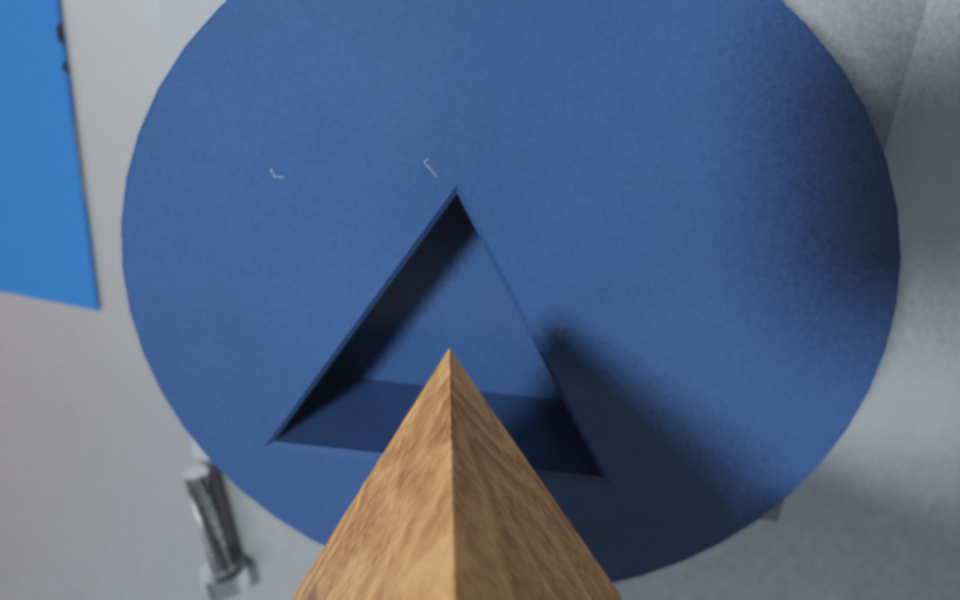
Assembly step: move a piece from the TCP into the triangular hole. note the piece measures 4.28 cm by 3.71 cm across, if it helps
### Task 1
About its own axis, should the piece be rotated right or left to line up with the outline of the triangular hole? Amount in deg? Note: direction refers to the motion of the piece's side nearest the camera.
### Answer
right, 5°
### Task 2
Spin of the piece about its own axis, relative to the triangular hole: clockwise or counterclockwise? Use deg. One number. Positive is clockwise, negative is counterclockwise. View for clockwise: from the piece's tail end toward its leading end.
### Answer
-5
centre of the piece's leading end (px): (453, 553)
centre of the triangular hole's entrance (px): (442, 382)
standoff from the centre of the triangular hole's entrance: 2.92 cm
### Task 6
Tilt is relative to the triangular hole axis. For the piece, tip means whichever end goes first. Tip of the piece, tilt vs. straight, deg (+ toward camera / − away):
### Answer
-3°
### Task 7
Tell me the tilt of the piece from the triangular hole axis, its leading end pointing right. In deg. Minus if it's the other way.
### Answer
-6
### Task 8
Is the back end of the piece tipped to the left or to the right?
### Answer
right
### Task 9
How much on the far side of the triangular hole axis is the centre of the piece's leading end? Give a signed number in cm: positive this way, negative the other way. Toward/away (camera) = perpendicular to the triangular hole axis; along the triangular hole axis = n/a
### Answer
0.17
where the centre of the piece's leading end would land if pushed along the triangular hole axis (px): (475, 398)
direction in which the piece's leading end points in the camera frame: [-0.04, -0.44, 0.90]
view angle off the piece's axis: 41°
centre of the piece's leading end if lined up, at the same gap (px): (413, 534)
